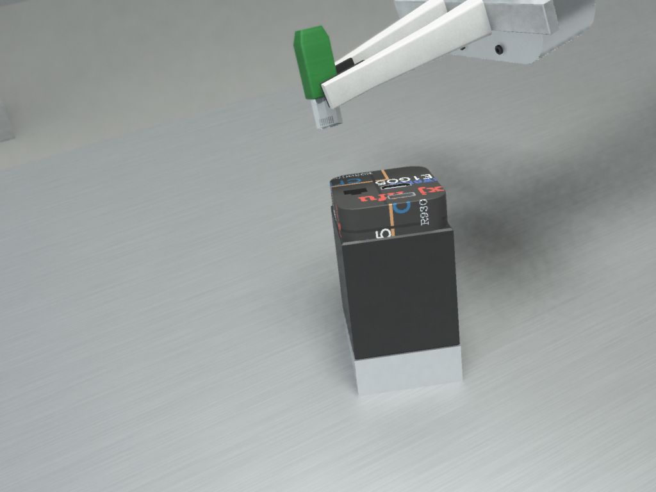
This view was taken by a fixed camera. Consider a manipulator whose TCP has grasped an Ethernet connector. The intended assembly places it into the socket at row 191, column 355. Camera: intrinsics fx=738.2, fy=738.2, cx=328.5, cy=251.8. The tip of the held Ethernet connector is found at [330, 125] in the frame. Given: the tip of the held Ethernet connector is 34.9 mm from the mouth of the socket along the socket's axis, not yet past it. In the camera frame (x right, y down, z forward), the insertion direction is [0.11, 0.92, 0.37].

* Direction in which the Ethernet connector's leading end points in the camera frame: [0.22, 0.93, 0.29]
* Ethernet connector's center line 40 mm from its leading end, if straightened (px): [320, 43]
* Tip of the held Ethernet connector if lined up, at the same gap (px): [348, 124]
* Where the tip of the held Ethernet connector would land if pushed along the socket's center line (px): [337, 192]

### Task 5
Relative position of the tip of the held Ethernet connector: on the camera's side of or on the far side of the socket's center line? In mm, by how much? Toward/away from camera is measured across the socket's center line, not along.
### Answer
Far side, 1 mm

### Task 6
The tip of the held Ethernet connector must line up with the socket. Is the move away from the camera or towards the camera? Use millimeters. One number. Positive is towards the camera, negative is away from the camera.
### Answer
1

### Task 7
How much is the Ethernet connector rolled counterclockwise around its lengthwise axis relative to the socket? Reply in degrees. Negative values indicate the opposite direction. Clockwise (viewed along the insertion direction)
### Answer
20

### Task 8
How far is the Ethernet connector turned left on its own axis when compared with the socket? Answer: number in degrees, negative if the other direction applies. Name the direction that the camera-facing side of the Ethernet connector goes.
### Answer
-20

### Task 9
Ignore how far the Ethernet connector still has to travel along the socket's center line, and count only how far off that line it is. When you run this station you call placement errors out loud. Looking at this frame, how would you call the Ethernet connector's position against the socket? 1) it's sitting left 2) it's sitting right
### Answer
1

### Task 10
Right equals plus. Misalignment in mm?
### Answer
-9 mm

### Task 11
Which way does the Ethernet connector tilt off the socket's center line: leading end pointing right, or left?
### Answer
Right

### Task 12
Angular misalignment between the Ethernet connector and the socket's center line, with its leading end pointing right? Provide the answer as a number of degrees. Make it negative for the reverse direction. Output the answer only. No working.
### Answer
6

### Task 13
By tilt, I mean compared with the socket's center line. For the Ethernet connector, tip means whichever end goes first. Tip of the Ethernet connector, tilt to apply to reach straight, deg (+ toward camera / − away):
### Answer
-4°

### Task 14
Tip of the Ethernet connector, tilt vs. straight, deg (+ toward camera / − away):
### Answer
4°
